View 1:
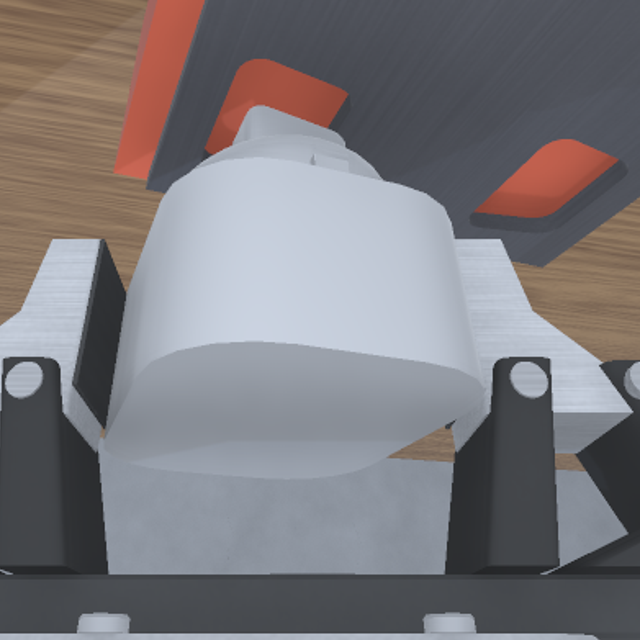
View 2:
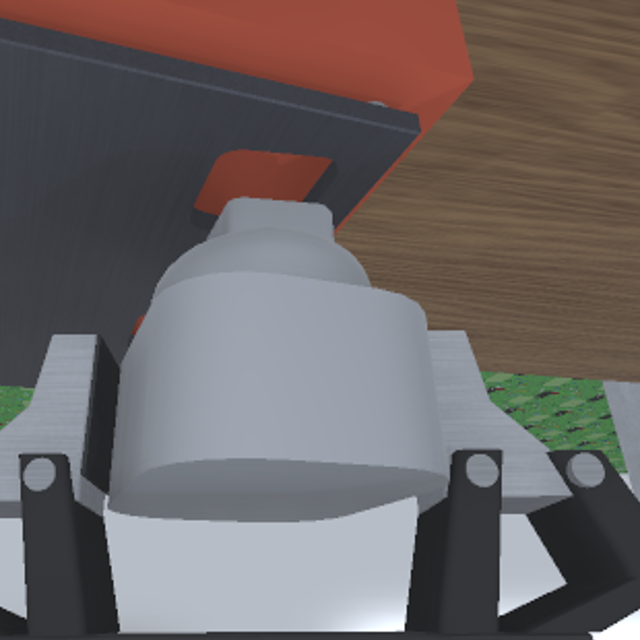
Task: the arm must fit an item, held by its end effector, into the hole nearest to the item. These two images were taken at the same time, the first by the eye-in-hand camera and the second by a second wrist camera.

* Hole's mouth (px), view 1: (275, 130)
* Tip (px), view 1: (275, 163)
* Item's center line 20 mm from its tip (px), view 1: (275, 257)
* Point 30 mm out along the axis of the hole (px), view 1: (274, 265)
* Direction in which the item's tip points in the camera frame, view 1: [0.00, -0.78, 0.62]
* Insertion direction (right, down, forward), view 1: [0.00, -0.78, 0.62]
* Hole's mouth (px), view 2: (257, 199)
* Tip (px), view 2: (258, 235)
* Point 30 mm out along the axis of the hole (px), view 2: (259, 341)
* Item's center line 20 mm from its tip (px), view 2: (259, 333)
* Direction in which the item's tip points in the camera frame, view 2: [0.00, -0.86, 0.51]
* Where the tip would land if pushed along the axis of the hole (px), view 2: (257, 199)
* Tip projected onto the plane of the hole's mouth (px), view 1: (275, 130)

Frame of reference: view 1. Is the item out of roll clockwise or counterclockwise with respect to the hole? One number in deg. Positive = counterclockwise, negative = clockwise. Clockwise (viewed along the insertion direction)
0

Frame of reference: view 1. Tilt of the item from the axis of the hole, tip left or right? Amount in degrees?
0 degrees

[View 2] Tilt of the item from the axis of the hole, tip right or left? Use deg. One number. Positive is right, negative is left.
0
